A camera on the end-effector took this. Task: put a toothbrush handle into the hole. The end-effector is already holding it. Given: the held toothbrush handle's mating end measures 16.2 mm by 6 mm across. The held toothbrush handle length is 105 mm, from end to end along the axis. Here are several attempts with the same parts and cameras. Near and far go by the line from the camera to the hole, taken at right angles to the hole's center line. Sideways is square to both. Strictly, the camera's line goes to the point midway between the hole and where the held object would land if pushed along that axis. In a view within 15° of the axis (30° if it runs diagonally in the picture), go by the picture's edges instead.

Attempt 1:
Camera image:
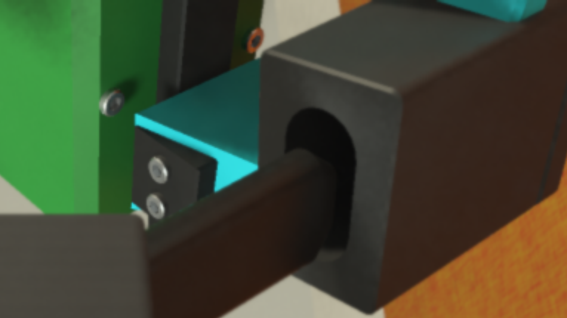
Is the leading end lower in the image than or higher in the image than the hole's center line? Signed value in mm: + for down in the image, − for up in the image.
1.3
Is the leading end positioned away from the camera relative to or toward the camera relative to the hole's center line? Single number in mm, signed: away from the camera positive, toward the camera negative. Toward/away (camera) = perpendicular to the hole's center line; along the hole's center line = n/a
-1.2
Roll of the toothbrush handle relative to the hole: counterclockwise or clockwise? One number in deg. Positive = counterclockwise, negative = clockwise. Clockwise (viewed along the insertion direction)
0

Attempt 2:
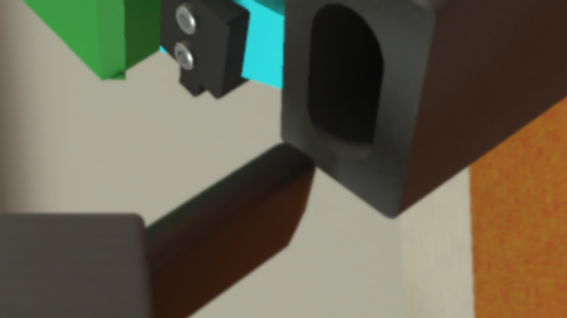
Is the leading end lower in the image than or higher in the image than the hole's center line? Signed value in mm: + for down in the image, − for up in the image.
7.2
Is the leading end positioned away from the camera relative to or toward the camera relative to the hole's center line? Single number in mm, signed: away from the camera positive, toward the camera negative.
10.7
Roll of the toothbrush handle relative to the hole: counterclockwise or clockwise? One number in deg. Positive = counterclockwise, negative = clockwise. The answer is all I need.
0

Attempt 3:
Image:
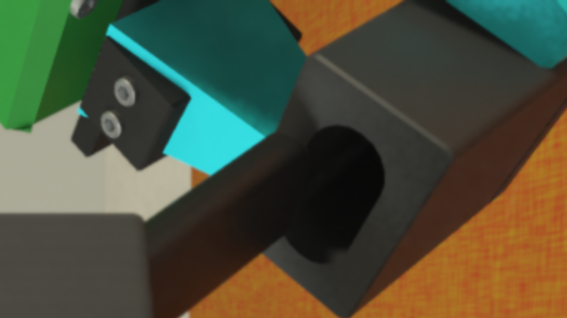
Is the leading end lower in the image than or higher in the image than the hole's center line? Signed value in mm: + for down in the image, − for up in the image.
-5.1
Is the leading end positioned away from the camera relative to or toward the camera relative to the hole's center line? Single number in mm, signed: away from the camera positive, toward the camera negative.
2.1
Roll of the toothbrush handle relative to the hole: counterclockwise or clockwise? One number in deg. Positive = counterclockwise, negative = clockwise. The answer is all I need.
11

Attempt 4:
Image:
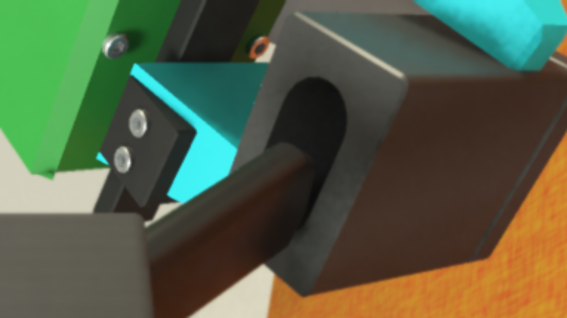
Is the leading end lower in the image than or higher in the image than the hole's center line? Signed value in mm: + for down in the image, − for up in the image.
3.5
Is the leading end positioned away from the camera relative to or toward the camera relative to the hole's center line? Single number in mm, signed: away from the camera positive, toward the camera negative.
-1.8
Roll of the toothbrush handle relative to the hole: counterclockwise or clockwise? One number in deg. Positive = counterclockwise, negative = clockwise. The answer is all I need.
0

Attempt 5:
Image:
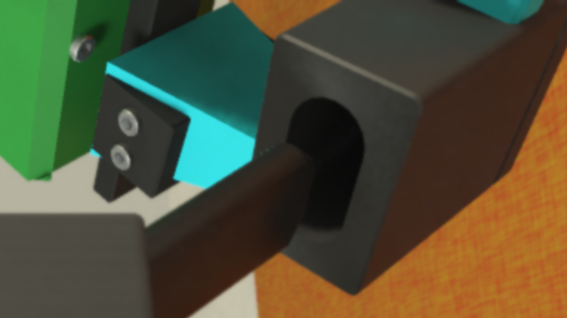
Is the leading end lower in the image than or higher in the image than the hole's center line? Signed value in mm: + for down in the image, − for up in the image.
0.0
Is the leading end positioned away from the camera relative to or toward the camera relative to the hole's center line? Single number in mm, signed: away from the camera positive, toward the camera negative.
0.0
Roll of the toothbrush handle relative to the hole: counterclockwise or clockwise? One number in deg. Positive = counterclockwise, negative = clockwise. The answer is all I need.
0

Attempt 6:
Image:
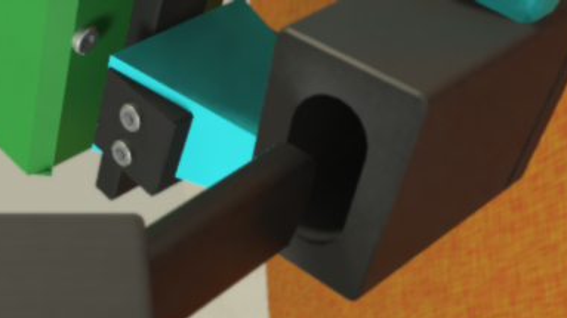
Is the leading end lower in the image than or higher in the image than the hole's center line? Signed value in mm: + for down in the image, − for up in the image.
0.0
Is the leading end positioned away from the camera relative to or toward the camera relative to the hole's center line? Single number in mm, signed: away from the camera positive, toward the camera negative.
3.0
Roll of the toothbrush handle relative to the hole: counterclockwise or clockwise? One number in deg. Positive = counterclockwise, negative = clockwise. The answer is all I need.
0

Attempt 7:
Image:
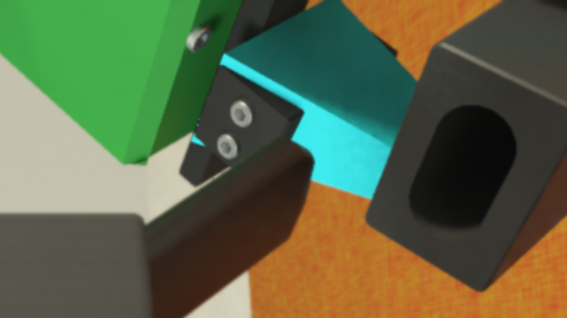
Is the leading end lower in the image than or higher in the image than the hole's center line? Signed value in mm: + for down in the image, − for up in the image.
-12.6
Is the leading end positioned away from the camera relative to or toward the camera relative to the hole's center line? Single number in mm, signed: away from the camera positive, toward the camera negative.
1.9
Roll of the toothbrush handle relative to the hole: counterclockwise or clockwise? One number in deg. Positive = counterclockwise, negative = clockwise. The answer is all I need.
3

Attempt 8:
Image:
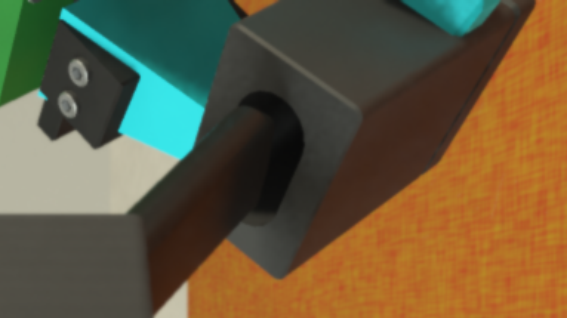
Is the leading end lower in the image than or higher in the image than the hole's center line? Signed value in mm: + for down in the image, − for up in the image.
-1.9
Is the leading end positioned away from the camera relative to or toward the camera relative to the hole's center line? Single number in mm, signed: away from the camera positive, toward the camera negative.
-3.5
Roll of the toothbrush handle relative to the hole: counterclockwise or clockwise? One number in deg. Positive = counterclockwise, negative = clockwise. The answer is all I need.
10
